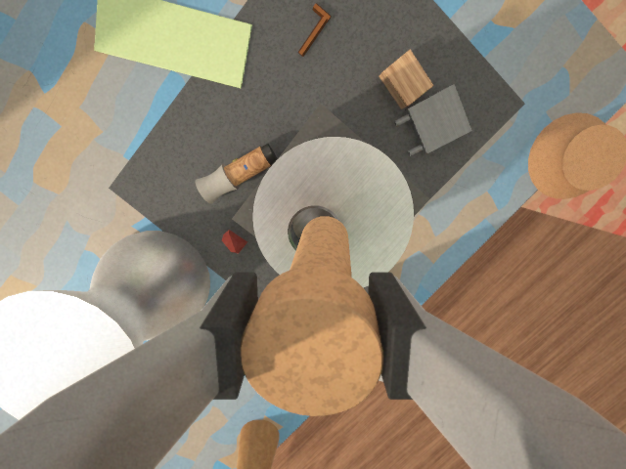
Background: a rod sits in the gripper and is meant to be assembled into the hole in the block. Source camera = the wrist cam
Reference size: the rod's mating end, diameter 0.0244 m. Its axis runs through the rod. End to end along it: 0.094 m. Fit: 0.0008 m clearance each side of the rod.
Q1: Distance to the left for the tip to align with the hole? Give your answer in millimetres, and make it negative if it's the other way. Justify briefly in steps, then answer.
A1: Tip at (324, 238), hole at (314, 232)
Gap along the axis ≈ 5.5 mm
Pushed straight in, it lands at (324, 236)
Its miss has a component of 9.9 px to the right
Scale that way ≈ 1.86 px/mm
Offset = 9.9 / 1.86 = 5.3 mm
Answer: 5.3
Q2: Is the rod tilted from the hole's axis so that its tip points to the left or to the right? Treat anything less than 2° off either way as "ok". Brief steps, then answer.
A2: Tip at (324, 238)
50 mm back along its center line: (319, 281)
If it were straight, that would be at (329, 274)
The difference has a component of 9.7 px to the left
At about 2.65 px/mm, that's 9.7 / 2.65 = 3.7 mm
Its rear end leans asin(3.7 / 50) = 4° that way, so its tip points to the right
Answer: Right
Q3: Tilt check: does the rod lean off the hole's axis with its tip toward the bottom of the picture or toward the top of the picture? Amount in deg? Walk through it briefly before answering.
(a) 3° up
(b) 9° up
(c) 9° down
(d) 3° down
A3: Tip at (324, 238)
50 mm back along its center line: (319, 281)
If it were straight, that would be at (329, 274)
The difference has a component of 7.4 px toward the bottom of the picture
At about 2.47 px/mm, that's 7.4 / 2.47 = 3.0 mm
Its rear end leans asin(3.0 / 50) = 3° that way, so its tip points toward the top of the picture
Answer: a
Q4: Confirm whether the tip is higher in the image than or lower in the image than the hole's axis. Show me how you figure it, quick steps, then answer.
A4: Tip at (324, 238), hole at (314, 232)
Gap along the axis ≈ 5.5 mm
Pushed straight in, it lands at (324, 236)
Its miss has a component of 3.7 px toward the bottom of the picture
Scale that way ≈ 1.8 px/mm
Offset = 3.7 / 1.8 = 2.1 mm
Answer: Lower
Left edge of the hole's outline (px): (290, 232)
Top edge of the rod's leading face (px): (325, 216)
